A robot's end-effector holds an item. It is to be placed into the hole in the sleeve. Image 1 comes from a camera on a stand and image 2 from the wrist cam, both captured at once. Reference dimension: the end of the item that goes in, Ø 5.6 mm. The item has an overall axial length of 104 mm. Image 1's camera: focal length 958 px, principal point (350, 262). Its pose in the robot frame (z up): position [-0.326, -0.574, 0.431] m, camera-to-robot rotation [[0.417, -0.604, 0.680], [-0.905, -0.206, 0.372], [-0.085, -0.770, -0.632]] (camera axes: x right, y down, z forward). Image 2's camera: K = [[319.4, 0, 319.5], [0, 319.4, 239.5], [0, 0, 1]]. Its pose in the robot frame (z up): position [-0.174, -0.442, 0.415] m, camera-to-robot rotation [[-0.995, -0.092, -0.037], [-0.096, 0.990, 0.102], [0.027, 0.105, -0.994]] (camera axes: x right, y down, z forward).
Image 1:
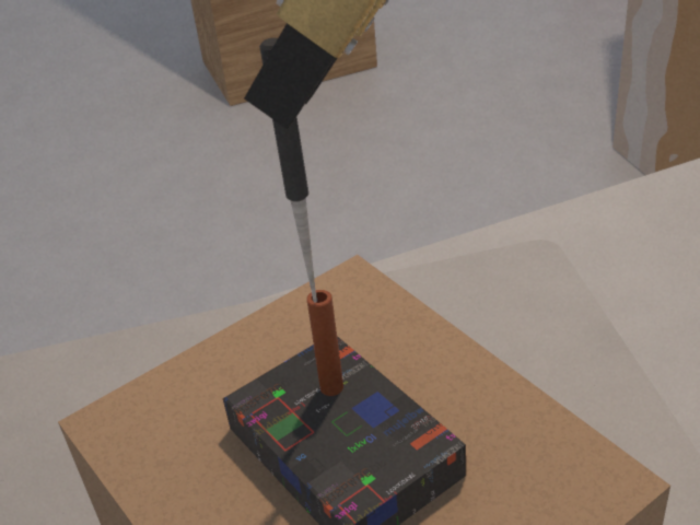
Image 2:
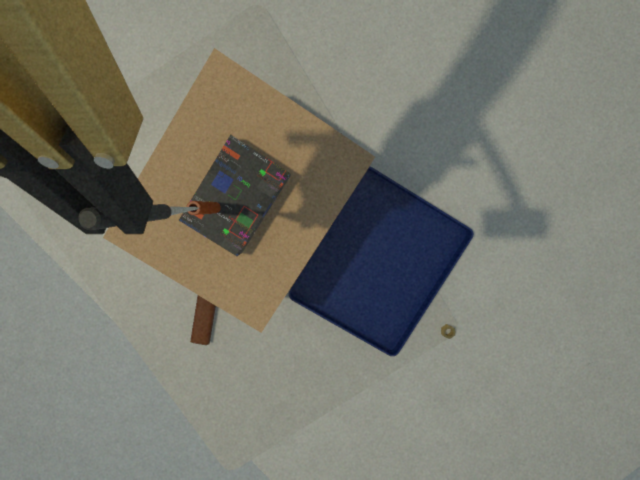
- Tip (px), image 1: (315, 301)
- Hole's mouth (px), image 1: (319, 297)
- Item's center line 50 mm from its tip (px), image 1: (296, 188)
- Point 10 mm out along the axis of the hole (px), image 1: (316, 277)
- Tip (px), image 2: (198, 208)
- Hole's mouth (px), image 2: (193, 207)
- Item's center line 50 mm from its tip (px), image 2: (162, 211)
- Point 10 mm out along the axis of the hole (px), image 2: (187, 208)
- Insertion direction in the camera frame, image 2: [-0.03, -0.11, 0.99]
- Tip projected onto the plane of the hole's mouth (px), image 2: (198, 208)
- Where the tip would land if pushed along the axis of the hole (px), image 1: (315, 303)
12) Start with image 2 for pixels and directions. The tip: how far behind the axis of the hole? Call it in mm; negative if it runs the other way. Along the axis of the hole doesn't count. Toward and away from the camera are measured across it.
-3.7
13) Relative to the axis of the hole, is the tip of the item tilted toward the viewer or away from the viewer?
Toward
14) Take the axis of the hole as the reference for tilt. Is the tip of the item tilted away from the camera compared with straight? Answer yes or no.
no
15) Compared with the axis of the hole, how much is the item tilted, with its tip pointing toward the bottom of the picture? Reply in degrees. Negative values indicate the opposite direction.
-2
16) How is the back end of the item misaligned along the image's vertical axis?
Tilted down
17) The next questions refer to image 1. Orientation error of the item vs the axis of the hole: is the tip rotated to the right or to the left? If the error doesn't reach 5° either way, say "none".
none
